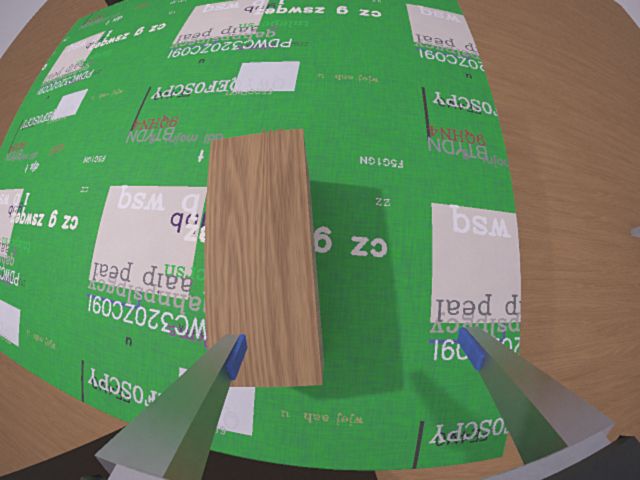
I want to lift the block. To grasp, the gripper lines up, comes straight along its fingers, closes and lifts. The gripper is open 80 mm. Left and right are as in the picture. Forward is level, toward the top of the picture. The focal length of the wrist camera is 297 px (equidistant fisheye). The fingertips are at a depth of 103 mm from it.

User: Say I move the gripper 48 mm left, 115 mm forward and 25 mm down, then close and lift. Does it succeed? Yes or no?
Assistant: No

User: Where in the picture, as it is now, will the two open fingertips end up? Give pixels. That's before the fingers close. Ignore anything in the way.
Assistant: (194, 126) and (329, 116)

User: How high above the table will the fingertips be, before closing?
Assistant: 97 mm

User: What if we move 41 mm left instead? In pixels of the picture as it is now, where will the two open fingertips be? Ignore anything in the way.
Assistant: (154, 331) and (353, 340)

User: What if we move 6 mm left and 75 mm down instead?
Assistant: (269, 330) and (397, 328)
